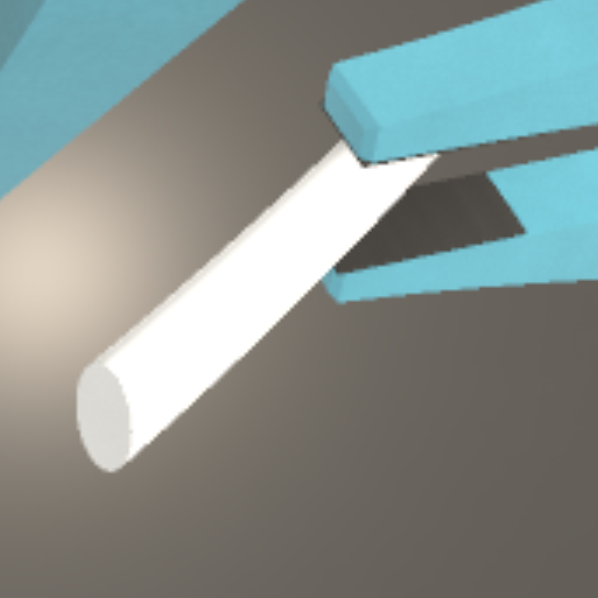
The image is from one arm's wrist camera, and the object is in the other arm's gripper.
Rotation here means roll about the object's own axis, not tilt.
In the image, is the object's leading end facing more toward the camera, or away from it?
Toward
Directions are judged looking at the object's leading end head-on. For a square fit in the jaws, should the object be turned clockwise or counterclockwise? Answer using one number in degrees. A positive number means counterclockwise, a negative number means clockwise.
0
